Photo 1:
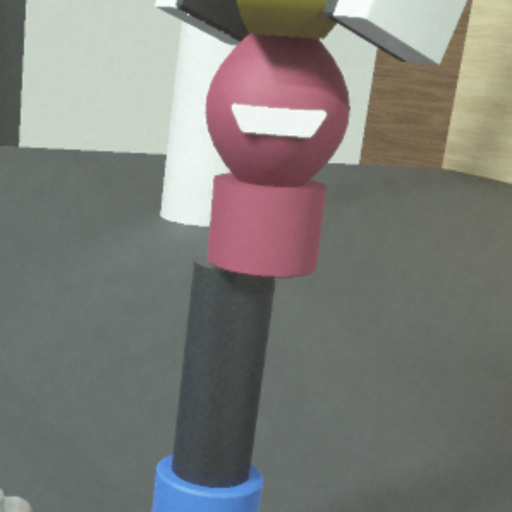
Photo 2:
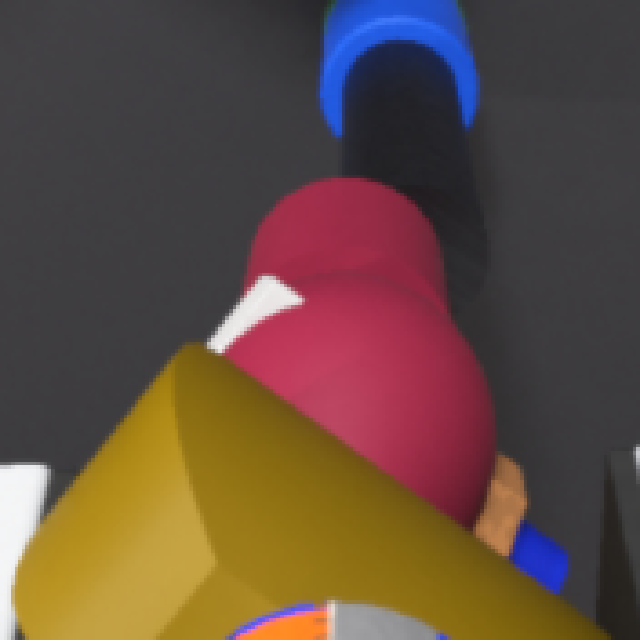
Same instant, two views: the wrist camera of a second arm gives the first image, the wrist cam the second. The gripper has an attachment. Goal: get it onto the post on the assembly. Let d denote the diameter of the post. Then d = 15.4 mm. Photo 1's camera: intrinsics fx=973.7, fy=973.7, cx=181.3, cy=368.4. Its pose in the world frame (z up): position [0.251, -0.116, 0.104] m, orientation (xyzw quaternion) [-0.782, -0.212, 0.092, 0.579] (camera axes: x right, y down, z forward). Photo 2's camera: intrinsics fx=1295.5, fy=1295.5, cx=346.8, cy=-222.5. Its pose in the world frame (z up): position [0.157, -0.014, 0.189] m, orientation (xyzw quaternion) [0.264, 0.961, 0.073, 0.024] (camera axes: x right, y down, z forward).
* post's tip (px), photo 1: (235, 264)
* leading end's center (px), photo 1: (261, 263)
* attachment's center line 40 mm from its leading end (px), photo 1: (285, 24)
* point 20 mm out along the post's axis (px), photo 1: (249, 152)
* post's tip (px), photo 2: (413, 256)
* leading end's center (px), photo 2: (346, 269)
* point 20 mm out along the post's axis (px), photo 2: (423, 378)
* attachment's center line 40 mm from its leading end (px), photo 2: (341, 555)
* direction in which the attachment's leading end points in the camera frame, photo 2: [0.01, -0.12, 0.99]
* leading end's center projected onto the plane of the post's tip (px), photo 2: (346, 261)
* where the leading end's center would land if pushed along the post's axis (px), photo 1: (260, 272)

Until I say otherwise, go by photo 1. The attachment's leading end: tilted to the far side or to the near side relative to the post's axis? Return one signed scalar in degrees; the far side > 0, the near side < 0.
1

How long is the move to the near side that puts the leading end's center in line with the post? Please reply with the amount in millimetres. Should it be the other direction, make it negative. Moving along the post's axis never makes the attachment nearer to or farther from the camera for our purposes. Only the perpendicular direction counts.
-5.0

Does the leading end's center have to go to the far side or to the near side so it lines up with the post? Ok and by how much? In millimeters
far side, 5.0 mm

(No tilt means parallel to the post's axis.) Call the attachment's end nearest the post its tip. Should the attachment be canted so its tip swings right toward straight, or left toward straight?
Left

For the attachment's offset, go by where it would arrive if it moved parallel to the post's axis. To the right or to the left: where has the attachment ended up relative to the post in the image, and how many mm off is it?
To the right, 4.6 mm

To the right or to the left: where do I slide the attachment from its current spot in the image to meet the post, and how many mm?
To the left, 4.6 mm
